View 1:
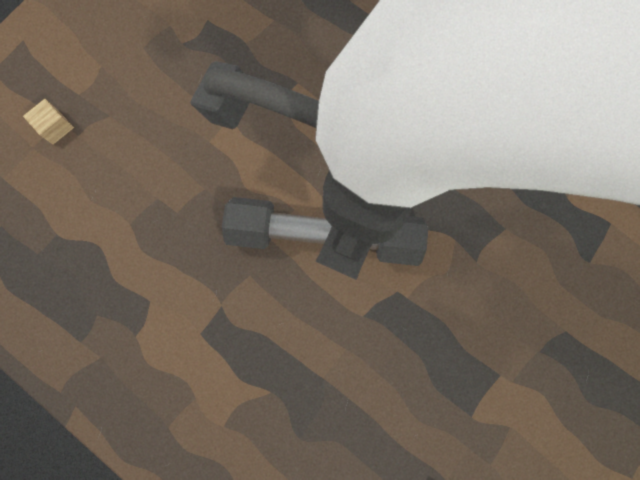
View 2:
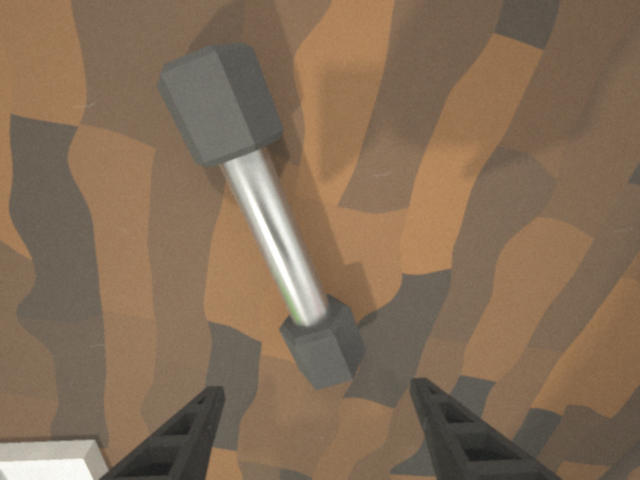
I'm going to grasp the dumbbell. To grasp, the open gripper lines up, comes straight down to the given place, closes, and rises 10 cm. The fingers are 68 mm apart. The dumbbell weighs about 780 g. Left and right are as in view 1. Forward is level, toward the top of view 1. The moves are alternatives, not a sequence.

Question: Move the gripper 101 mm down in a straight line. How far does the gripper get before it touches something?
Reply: About 92 mm

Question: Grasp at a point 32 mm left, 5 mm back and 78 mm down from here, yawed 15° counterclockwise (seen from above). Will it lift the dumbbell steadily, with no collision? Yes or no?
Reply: Yes

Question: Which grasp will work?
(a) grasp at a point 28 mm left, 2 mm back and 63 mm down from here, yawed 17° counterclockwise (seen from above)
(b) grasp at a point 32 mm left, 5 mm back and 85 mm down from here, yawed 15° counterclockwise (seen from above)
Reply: (b)
